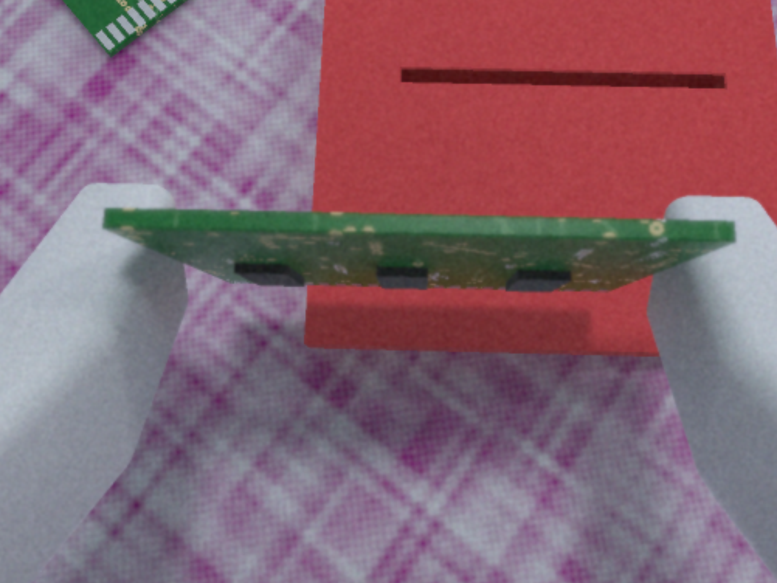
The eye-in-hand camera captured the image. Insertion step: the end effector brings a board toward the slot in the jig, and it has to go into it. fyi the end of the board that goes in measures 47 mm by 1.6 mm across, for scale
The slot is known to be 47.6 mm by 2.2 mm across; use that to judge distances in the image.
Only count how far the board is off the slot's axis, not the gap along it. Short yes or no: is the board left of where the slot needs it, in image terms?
Yes
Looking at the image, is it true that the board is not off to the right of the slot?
Yes
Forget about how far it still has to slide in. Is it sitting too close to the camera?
Yes
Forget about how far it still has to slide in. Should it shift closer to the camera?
No
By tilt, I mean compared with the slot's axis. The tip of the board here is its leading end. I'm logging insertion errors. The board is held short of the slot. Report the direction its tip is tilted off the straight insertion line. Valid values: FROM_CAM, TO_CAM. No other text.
FROM_CAM
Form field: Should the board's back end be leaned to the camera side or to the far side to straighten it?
The back end should be leaned 4° to the far side.
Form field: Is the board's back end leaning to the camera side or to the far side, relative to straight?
The back end leans 4° to the camera side.
